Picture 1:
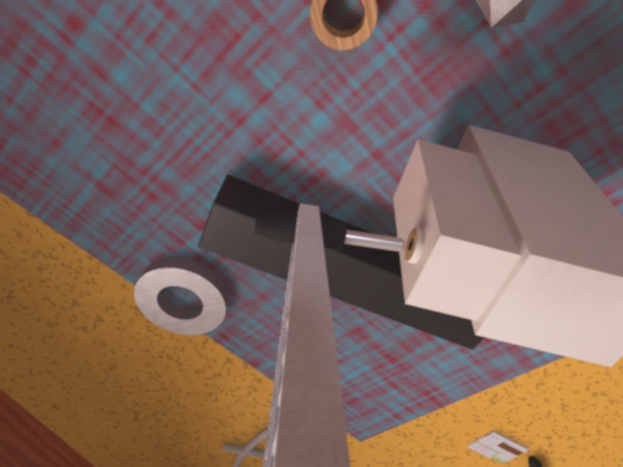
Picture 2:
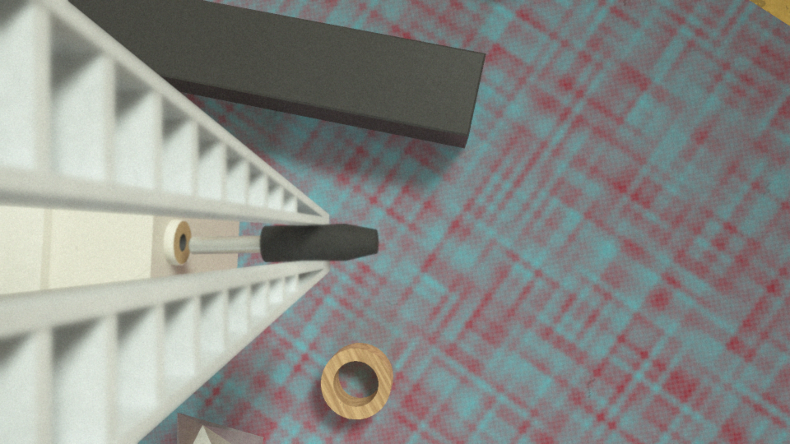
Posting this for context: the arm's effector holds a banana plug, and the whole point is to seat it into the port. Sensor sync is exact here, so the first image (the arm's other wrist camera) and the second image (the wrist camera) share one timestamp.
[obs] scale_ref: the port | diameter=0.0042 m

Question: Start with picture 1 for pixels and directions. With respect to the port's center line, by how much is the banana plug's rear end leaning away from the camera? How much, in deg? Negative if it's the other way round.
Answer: -1

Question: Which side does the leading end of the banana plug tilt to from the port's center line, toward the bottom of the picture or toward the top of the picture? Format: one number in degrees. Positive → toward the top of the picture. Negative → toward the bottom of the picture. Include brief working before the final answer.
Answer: Leading end at (403, 245)
30 mm back along its center line: (302, 230)
If it were straight, that would be at (303, 220)
The difference has a component of 10.0 px toward the bottom of the picture
At about 3.47 px/mm, that's 10.0 / 3.47 = 2.9 mm
Its rear end leans asin(2.9 / 30) = 6° that way, so its leading end points toward the top of the picture
=> 6

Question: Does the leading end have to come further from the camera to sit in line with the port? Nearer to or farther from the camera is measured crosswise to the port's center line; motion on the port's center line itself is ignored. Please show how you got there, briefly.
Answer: Picture 1: leading end at (403, 245), port at (411, 244)
Picture 2: leading end at (190, 245), port at (182, 242)
Let g be the gap along the axis, d the offset away from picture 1's camera, and s the offset downward in picture 1
s ≈ 0.8 mm
In picture 1 it looks 2.1 mm out along the axis: 0.96 g + 0.28 d = 2.1
In picture 2 it looks 0.6 mm across the axis (down is positive): -0.59 d - 0.81 s = 0.6
Solving: g = 2.8 mm, d = -2.1 mm
=> yes
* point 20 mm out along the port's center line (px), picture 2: (266, 246)
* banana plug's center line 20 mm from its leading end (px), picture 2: (274, 243)
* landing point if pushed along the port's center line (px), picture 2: (178, 245)
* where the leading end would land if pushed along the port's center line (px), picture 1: (412, 247)

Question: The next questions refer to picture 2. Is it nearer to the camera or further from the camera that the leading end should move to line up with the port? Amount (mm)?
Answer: further, 2.3 mm

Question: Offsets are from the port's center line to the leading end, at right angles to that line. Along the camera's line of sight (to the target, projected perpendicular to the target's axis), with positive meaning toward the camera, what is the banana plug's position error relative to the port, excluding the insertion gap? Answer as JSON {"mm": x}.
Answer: {"mm": 2.3}
